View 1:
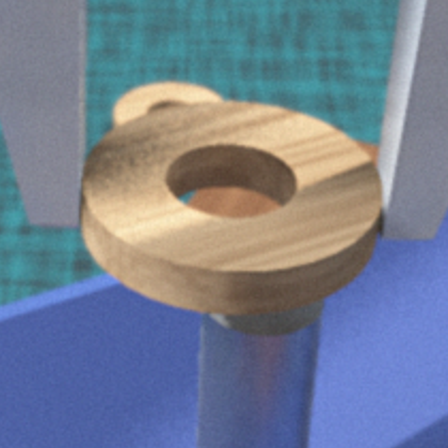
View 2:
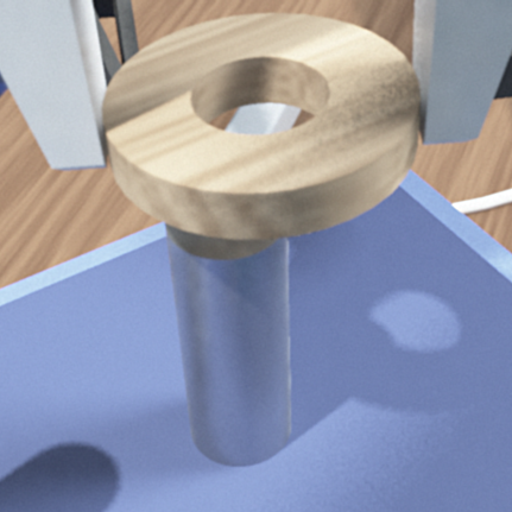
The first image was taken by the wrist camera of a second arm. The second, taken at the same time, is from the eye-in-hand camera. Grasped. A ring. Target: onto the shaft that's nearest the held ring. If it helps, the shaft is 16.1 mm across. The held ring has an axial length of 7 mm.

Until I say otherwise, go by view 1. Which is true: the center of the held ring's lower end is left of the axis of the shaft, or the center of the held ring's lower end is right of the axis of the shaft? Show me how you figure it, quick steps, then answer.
Bottom at (227, 223), shaft at (263, 298)
Gap along the axis ≈ 11.9 mm
Pushed straight on, it lands at (223, 297)
Its miss has a component of 39.4 px left
Scale that way ≈ 7.56 px/mm
Offset = 39.4 / 7.56 = 5.2 mm
=> Left
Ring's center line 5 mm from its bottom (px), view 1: (230, 191)
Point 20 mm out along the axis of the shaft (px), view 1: (272, 171)
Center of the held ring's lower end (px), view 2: (262, 141)
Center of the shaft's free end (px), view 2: (225, 218)
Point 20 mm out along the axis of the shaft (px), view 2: (216, 87)
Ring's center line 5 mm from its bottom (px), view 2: (260, 107)
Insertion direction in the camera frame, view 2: [0.05, 0.69, 0.73]
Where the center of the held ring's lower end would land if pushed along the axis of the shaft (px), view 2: (265, 216)
